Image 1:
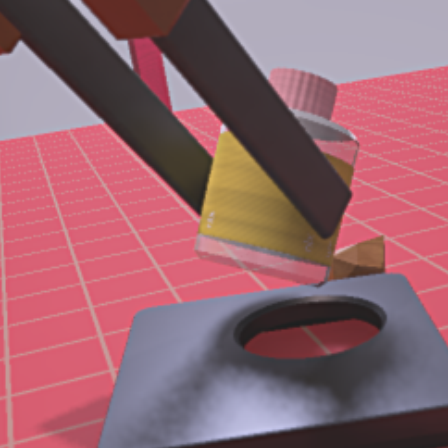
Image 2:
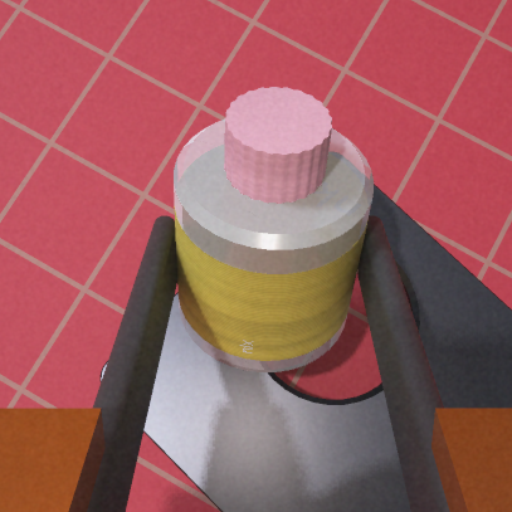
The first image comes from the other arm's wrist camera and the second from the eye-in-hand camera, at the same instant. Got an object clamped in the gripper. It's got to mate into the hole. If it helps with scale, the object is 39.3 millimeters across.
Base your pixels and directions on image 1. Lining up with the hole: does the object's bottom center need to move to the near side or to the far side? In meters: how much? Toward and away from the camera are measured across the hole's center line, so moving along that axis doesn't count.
0.0131 m to the near side
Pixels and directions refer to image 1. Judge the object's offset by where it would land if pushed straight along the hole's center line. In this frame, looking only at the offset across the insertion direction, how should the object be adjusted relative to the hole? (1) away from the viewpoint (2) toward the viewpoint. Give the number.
2
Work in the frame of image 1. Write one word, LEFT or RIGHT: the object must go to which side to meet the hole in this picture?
RIGHT
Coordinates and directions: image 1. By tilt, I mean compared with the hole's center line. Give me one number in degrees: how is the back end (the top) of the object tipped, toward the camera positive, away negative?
-20°
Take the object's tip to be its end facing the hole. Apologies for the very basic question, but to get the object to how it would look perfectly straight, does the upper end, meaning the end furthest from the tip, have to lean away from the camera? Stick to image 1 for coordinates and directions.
No
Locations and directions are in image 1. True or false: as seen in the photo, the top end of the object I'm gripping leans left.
False
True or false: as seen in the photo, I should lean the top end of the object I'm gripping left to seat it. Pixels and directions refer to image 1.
True
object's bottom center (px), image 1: (259, 273)
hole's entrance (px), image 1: (309, 324)
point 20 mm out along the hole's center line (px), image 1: (301, 256)
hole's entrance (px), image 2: (333, 316)
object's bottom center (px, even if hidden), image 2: (263, 306)
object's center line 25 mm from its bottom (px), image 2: (269, 233)
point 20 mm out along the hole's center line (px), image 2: (343, 304)
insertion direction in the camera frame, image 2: [-0.03, 0.23, 0.97]
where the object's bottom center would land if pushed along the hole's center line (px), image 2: (262, 314)
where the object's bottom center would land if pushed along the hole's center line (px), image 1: (265, 312)
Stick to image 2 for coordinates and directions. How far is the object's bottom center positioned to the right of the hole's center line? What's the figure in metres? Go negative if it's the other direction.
-0.0179
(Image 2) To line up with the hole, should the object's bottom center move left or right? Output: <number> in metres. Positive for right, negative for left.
0.0179
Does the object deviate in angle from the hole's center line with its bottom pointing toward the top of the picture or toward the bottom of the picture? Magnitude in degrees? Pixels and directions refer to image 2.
29° down
